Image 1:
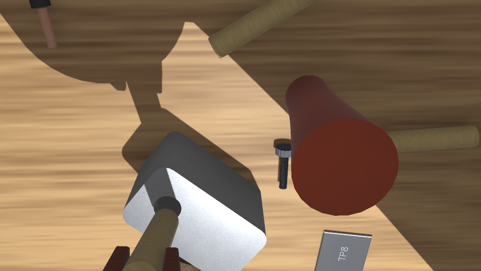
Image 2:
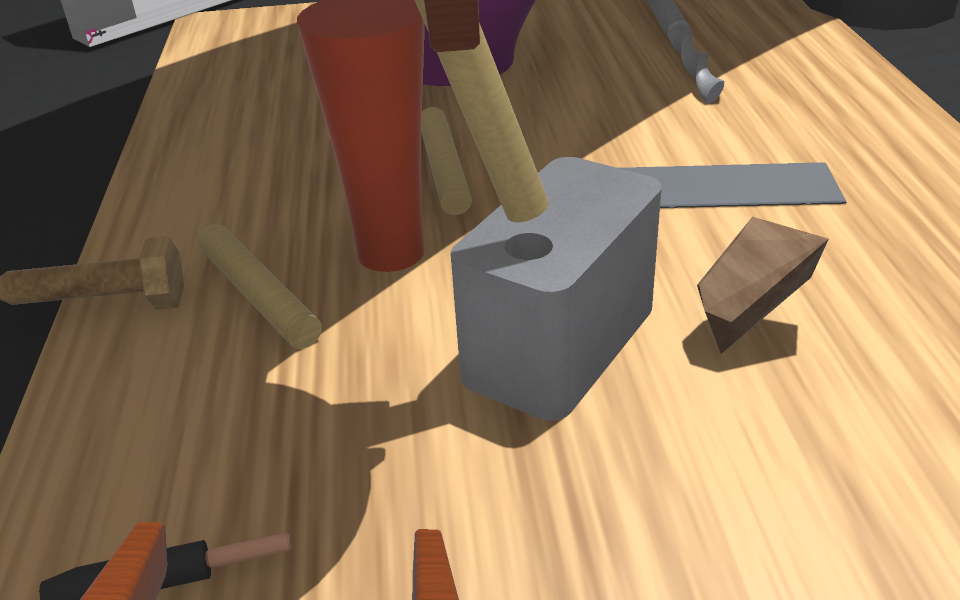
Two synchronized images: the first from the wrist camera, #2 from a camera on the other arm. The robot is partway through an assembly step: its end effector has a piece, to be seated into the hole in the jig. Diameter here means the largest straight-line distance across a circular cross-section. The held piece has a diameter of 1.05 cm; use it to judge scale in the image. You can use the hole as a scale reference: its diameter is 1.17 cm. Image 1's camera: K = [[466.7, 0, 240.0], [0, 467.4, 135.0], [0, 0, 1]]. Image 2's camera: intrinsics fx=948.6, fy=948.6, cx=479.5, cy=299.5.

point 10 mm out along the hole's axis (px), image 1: (164, 221)
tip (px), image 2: (527, 208)
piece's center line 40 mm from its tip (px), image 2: (466, 58)
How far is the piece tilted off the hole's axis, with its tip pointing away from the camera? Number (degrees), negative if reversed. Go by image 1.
18
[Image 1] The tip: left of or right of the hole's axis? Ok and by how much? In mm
right, 0.5 mm
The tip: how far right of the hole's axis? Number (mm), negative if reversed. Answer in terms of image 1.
0.5
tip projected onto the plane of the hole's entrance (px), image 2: (528, 245)
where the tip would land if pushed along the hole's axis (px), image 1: (168, 208)
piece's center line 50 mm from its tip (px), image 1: (146, 264)
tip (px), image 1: (165, 221)
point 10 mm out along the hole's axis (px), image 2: (528, 210)
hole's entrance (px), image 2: (528, 246)
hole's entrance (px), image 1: (167, 208)
